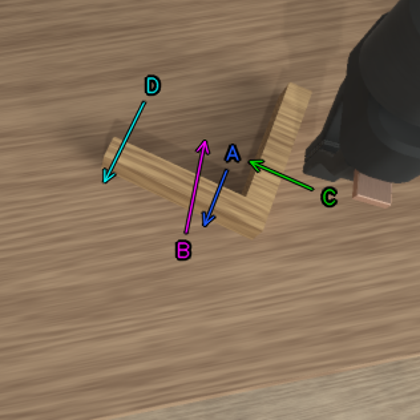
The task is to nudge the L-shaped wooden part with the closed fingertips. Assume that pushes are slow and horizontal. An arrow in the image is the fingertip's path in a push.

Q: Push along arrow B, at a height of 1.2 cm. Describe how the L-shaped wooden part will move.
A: It slides, and turns clockwise by about 20° (seen from above).
